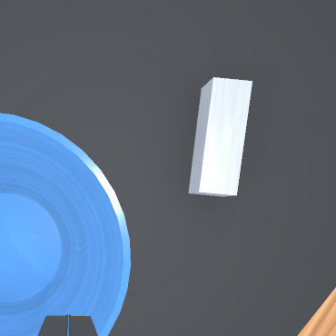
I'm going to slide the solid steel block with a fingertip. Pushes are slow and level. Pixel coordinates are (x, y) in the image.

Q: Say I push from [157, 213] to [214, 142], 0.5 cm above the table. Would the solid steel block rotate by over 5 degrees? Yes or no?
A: Yes
